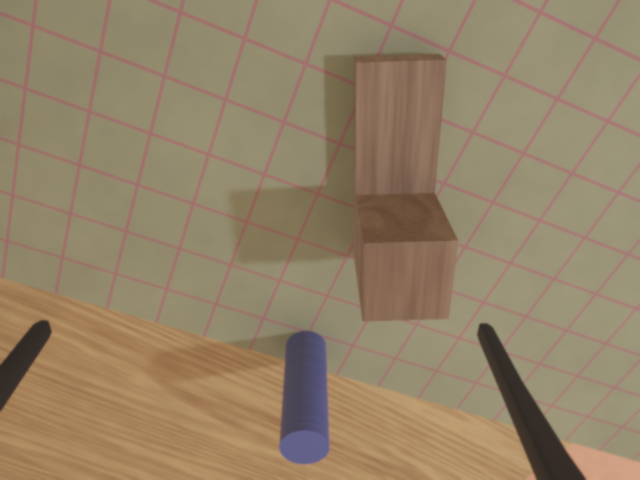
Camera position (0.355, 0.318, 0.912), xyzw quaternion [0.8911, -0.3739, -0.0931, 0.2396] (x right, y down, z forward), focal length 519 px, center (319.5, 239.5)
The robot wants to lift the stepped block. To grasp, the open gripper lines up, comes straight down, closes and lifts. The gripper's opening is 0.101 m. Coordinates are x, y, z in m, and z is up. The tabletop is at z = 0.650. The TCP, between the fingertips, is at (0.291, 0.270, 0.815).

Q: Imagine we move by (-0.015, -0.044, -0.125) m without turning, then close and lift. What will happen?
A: A finger hits the stepped block on the way in.
